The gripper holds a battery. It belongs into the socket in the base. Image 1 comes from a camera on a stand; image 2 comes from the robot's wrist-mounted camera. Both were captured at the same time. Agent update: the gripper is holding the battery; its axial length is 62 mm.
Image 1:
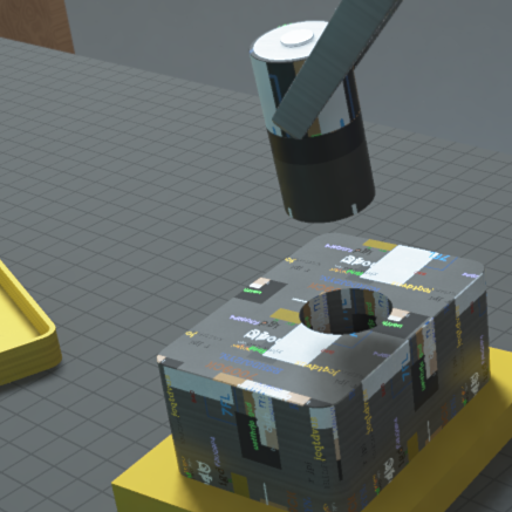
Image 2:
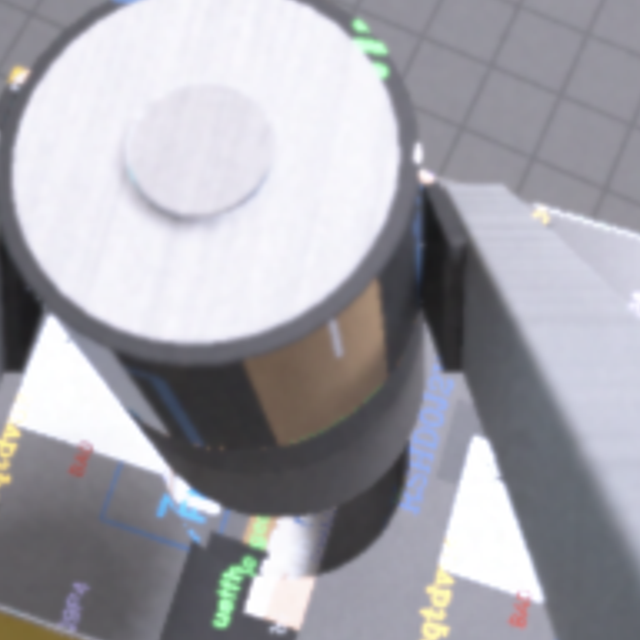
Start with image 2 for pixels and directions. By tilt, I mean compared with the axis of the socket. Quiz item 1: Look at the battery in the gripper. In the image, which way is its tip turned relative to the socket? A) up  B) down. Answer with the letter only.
B

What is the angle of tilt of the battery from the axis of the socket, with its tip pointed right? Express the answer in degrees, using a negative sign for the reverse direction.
5

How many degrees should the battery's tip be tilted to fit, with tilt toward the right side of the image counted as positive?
-5°

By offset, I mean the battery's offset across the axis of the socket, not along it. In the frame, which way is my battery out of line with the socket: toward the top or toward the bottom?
top

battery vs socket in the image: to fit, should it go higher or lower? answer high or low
low

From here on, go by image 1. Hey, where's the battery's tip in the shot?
[330, 199]

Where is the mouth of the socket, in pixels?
[345, 310]

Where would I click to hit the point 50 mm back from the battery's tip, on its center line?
[303, 70]

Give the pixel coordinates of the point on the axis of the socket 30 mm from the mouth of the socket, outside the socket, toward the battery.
[337, 238]

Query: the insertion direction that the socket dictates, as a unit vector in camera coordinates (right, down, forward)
[0.10, 0.86, 0.51]

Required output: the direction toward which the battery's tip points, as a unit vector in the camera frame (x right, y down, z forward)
[0.17, 0.80, 0.57]

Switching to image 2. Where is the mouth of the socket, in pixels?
[285, 450]

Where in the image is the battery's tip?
[279, 370]

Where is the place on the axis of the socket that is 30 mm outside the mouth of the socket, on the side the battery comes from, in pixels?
[286, 407]

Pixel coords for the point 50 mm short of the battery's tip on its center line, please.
[221, 207]

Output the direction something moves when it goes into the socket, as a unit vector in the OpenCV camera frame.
[0.03, 0.40, 0.92]

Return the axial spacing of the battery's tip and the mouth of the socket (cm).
4.58 cm

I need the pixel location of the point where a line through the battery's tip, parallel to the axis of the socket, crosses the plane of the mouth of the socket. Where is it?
[279, 443]

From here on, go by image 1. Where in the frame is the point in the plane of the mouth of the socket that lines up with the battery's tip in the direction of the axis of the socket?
[342, 312]

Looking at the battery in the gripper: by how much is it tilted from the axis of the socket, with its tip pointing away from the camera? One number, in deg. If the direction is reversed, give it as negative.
4
